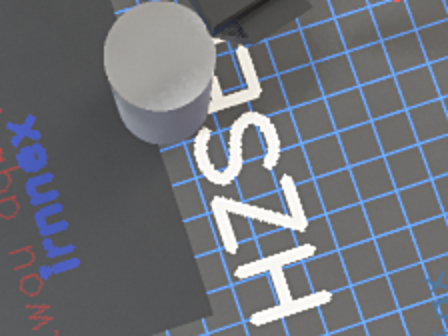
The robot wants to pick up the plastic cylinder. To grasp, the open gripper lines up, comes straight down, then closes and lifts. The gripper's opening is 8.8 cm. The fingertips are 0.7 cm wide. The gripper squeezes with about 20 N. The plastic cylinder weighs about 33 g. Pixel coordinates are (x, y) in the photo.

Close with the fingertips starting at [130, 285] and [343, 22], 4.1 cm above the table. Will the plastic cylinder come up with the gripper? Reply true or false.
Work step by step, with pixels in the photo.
Way in: clear.
Between the pads: nothing. They close 1.1 cm to the side of it.
Answer: false
